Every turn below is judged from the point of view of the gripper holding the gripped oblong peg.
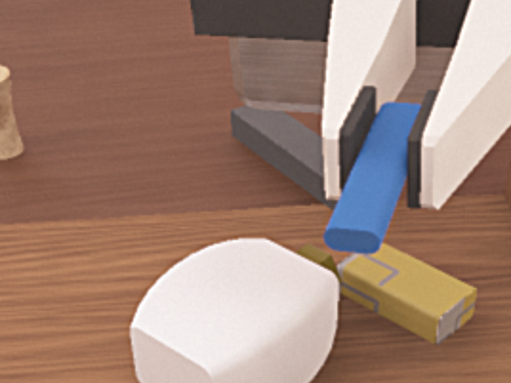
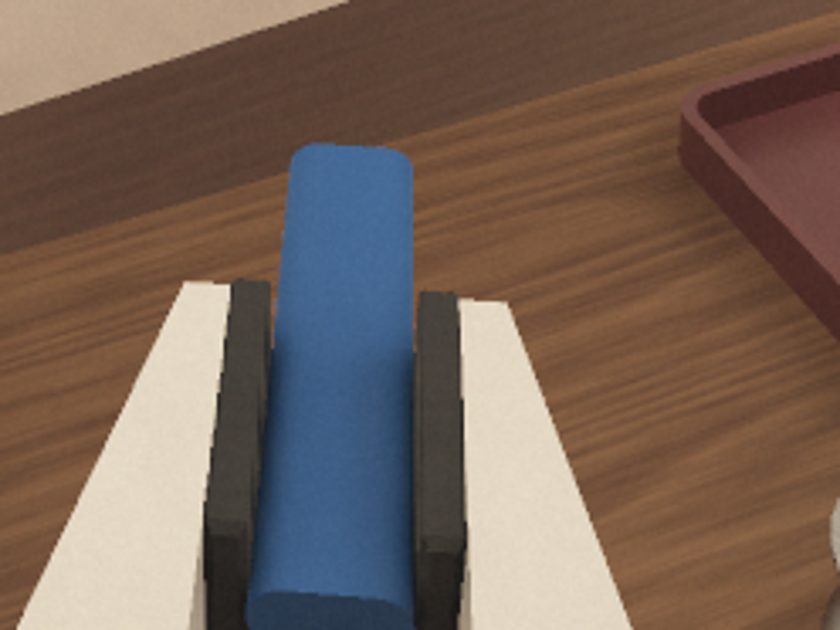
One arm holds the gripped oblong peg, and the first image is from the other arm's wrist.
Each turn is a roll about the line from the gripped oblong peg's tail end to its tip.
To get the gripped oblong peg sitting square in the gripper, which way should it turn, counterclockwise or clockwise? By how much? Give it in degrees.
0 degrees
